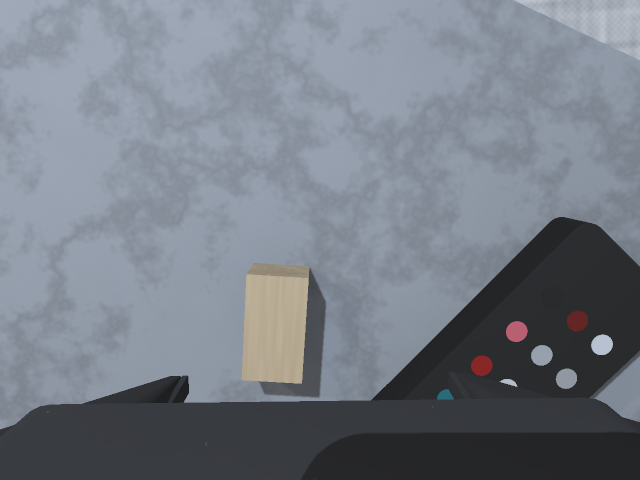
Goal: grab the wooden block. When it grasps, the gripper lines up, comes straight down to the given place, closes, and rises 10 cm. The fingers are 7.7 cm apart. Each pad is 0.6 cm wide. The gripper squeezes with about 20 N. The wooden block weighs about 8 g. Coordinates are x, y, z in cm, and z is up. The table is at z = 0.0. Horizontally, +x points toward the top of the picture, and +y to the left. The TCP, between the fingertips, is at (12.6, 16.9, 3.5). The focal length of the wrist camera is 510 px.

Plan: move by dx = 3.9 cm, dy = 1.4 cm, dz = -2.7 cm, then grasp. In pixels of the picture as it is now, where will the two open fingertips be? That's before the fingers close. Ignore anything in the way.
(162, 240) and (390, 237)

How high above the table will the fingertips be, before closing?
0.8 cm

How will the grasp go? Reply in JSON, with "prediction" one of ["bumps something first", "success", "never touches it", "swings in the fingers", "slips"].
{"prediction": "never touches it"}
